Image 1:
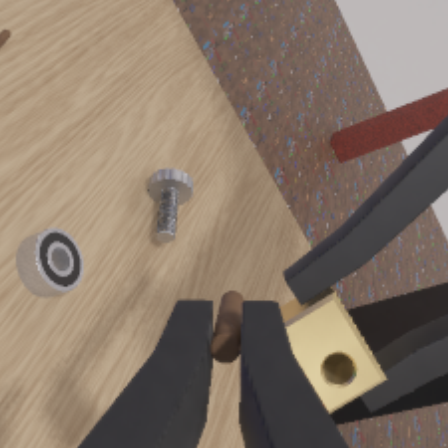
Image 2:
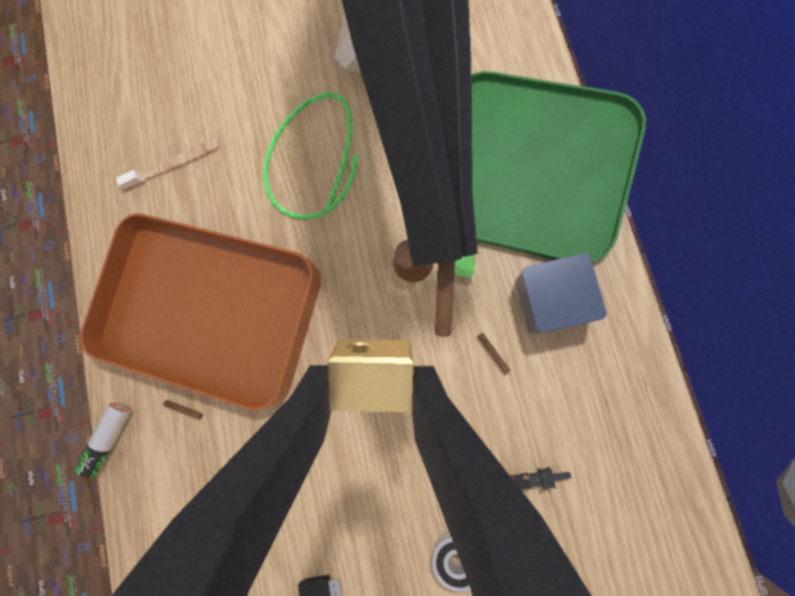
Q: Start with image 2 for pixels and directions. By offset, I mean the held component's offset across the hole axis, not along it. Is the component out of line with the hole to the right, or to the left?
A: right

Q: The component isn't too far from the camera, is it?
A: Yes, it is.

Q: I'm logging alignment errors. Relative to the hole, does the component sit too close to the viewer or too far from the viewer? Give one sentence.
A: It sits too far from the viewer.
